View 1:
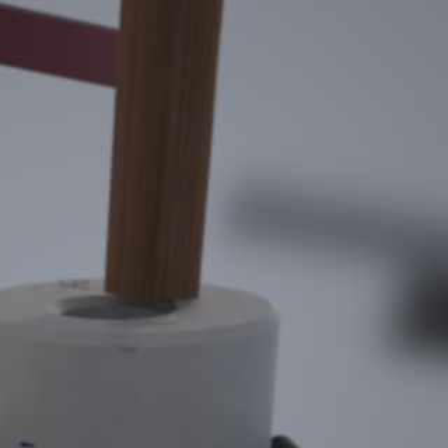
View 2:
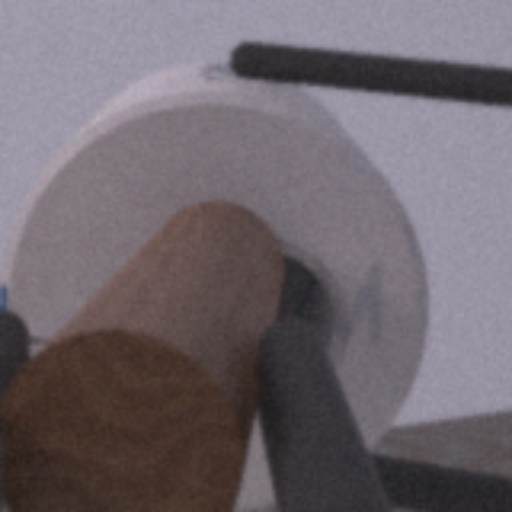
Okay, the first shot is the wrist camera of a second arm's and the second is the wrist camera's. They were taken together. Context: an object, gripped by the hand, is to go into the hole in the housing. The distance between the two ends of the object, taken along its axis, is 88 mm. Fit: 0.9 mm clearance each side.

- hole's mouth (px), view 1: x=111, y=306
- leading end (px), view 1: x=150, y=294
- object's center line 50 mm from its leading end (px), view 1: x=170, y=24
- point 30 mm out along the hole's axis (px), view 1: x=113, y=137
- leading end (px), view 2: x=217, y=267
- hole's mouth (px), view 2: x=262, y=324
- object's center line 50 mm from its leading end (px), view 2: x=175, y=344
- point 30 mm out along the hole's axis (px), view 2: x=268, y=391
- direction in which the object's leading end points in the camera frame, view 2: [0.19, 0.00, 0.98]
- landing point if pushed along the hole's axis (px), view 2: x=217, y=265
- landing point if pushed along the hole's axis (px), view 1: x=150, y=299
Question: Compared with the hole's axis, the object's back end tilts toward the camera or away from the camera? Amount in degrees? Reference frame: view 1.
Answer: away, 5°
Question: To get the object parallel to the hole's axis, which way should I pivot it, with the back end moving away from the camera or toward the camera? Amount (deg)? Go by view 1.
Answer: toward, 5°
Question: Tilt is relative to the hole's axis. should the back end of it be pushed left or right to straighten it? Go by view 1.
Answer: left
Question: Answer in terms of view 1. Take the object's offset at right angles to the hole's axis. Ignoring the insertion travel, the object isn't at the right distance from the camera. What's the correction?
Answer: Bring it closer to the camera.
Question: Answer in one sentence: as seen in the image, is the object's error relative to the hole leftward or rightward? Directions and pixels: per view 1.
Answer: Its error is rightward.
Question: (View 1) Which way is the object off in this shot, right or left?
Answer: It's off to the right.
